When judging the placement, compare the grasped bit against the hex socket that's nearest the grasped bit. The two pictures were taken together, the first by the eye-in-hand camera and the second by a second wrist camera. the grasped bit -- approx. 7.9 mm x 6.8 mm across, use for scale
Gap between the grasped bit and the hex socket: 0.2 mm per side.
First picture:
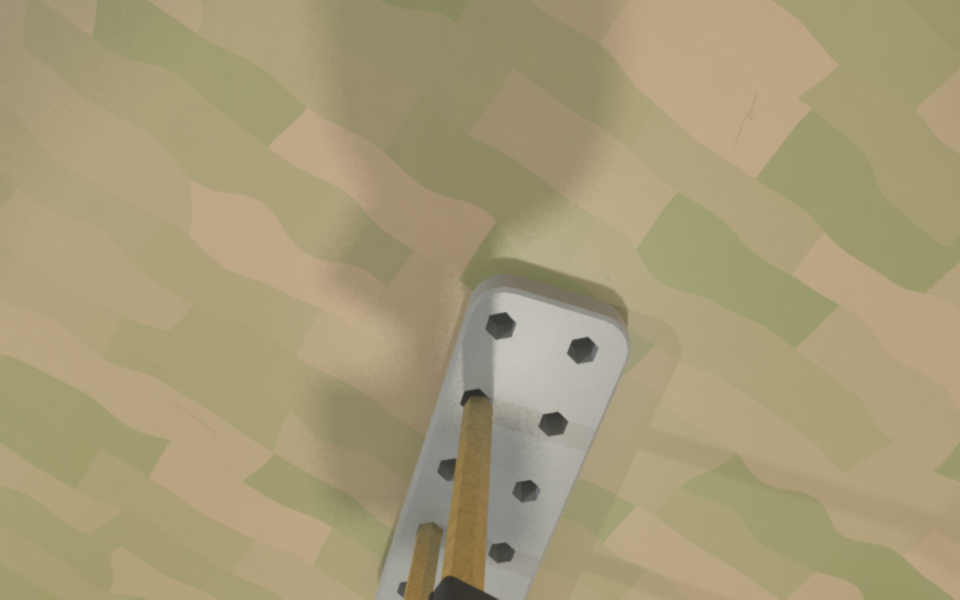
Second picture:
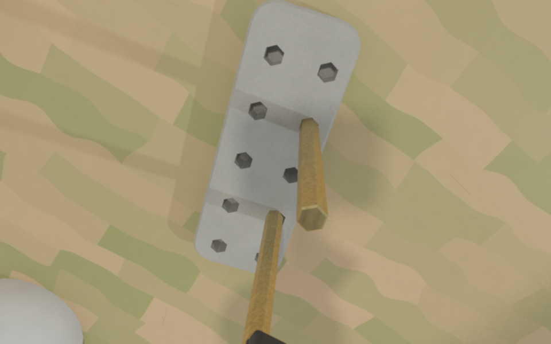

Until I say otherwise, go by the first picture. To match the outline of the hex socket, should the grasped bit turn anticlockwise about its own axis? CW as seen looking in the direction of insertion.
yes

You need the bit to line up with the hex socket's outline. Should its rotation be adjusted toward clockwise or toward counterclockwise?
It should be adjusted toward counterclockwise.

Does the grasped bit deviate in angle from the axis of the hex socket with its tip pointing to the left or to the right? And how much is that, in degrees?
left, 1°

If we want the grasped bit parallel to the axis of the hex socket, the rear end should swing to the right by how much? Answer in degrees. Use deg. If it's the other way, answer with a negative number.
-1

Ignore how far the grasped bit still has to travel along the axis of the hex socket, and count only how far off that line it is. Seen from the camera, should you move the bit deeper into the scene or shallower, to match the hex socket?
Shallower

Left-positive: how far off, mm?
-1.1 mm

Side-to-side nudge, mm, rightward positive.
-1.1 mm

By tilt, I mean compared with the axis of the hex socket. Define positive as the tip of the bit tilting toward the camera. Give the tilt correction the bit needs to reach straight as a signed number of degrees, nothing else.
2
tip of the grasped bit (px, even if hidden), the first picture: (478,406)
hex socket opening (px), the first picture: (474,401)
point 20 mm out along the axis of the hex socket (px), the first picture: (469,443)
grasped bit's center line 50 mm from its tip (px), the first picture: (467,529)
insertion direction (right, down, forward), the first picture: [0.05, -0.37, 0.93]
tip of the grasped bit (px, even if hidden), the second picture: (274,216)
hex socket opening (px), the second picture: (276,219)
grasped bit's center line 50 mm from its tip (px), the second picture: (262,293)
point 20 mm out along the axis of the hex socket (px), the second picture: (273,243)
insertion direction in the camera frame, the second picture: [0.07, -0.40, 0.92]
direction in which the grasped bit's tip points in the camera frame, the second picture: [0.08, -0.43, 0.90]
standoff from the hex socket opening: 0.3 mm
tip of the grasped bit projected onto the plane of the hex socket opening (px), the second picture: (274,216)
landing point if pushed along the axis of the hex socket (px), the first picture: (478,406)
